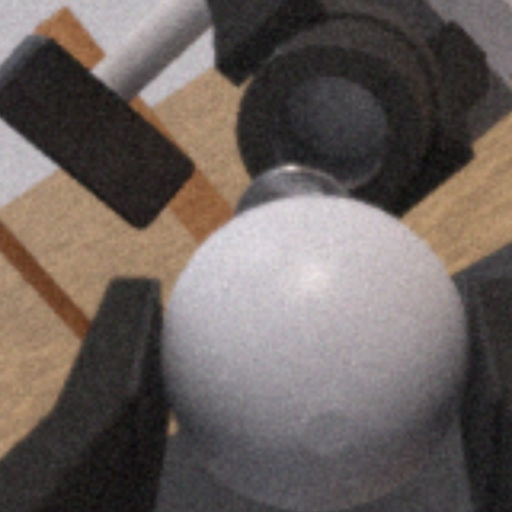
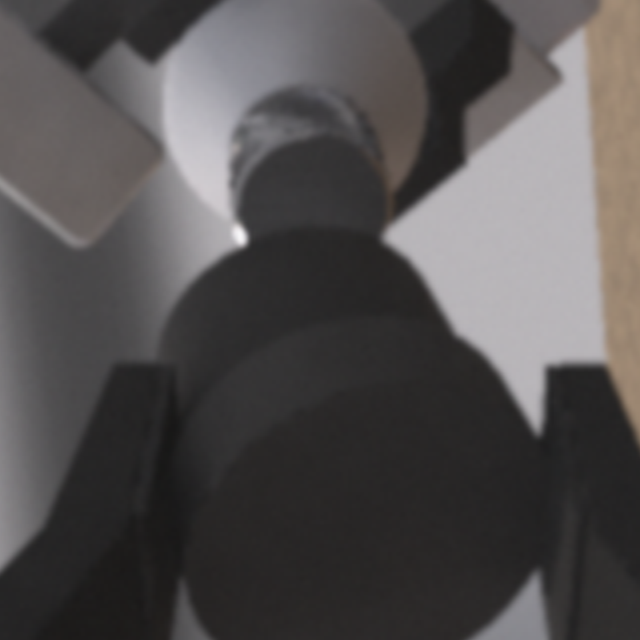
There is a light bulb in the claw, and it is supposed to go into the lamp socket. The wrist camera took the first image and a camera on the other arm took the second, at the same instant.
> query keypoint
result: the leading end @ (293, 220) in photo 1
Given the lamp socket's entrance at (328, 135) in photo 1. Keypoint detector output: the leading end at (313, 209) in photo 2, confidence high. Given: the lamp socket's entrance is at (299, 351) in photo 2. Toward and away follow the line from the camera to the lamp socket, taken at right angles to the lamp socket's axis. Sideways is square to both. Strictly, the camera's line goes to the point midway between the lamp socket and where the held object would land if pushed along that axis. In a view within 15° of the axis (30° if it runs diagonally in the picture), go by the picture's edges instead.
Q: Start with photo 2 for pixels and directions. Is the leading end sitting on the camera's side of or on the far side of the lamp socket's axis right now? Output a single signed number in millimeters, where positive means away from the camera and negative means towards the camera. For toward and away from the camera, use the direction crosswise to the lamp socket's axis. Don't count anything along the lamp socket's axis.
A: -6.4

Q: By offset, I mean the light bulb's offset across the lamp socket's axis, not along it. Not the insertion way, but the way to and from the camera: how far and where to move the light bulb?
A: 6.4 mm farther from the camera

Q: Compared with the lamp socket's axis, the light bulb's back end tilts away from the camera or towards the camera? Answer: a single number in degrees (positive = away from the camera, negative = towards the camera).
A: 11

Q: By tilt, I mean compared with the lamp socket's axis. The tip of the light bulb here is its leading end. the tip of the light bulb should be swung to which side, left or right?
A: right

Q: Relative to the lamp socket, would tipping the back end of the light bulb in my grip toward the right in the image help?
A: No
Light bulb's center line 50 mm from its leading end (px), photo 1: (325, 415)
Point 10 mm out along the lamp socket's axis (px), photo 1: (319, 155)
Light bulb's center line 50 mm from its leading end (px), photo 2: (290, 77)
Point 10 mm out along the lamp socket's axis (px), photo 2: (277, 296)
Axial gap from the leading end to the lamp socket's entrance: 12.1 mm
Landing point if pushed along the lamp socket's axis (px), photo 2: (343, 270)
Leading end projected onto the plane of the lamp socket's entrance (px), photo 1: (307, 192)
